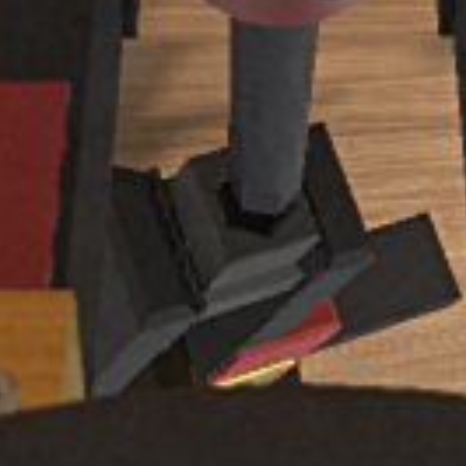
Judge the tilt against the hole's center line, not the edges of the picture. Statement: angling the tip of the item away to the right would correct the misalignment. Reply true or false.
false
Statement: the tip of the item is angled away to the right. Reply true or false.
true
